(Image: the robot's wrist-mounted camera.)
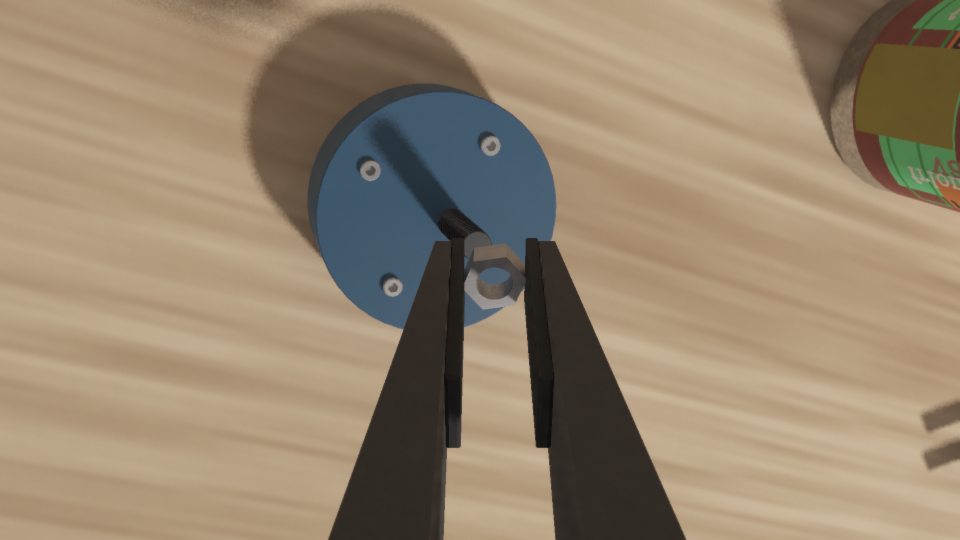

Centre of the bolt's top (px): (477, 246)
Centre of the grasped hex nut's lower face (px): (494, 268)
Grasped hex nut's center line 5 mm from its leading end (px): (494, 283)
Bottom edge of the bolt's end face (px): (477, 261)
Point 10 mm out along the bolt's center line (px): (492, 260)
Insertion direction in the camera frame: [-0.27, -0.28, 0.92]
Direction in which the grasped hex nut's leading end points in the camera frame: [0.00, -0.50, 0.87]
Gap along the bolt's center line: 10.9 mm
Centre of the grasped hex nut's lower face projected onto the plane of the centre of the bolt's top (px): (477, 252)
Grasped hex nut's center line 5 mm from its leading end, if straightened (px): (502, 276)
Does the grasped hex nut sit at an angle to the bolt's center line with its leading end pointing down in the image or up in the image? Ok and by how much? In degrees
Up, 13°
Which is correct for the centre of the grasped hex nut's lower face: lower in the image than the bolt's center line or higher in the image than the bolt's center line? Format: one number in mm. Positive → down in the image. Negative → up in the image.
1.2
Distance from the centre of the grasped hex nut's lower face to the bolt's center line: 1.2 mm
